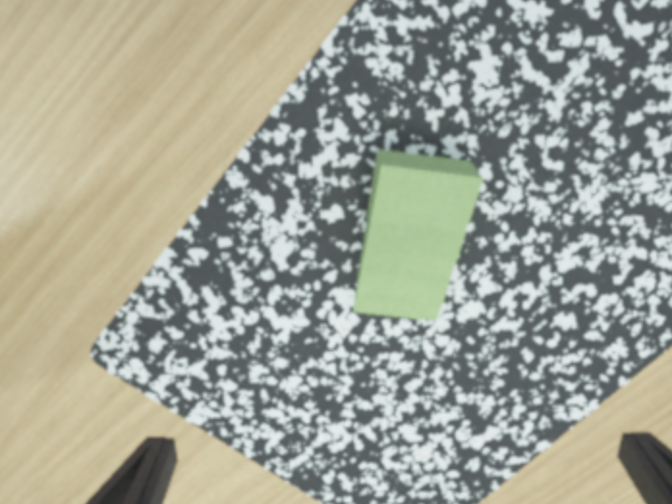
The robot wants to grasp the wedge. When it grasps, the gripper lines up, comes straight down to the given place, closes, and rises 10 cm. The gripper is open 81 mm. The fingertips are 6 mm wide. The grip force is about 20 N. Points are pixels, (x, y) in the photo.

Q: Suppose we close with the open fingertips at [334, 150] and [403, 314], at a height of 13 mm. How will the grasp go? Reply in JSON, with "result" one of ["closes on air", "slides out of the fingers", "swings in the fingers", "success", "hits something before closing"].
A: {"result": "slides out of the fingers"}
